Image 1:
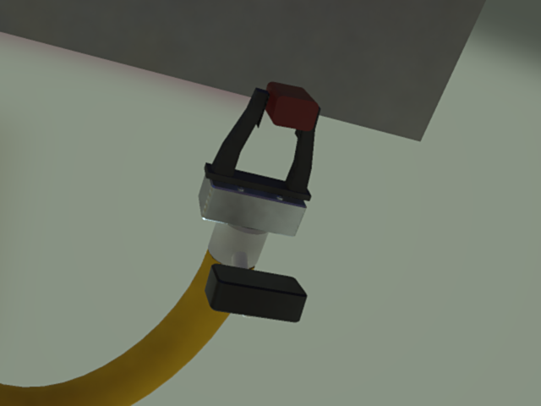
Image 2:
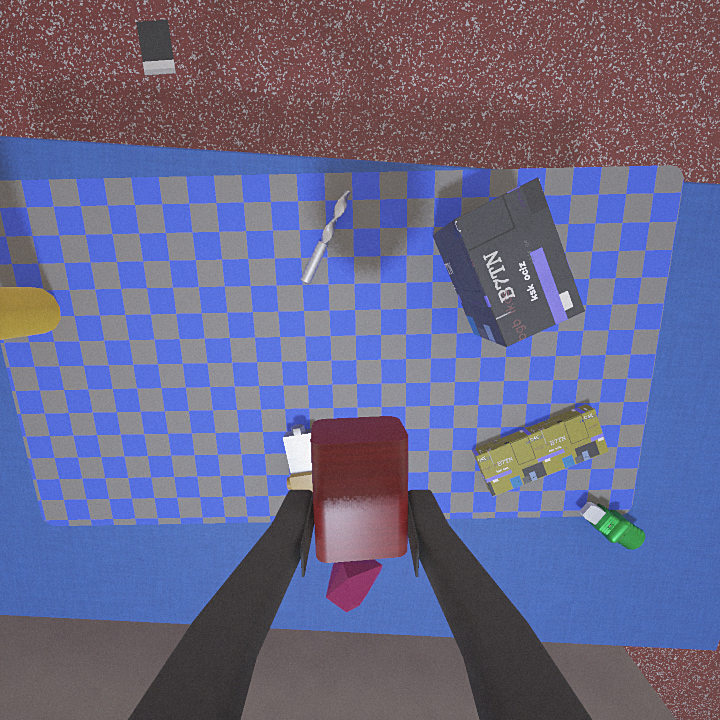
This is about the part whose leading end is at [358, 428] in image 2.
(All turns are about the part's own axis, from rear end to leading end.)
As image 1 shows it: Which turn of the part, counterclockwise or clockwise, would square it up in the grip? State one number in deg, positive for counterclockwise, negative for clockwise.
-5

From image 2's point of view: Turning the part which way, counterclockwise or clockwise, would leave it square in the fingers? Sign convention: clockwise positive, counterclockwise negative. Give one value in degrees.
+5

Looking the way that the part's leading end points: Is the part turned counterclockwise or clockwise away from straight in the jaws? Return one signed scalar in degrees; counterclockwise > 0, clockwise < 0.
-5
